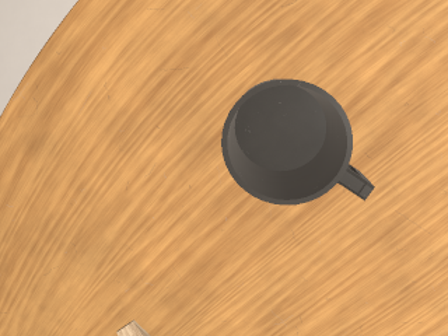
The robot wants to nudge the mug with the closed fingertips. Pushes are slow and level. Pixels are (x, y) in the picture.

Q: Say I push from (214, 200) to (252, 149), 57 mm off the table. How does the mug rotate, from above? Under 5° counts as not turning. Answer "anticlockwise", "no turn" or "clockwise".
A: clockwise
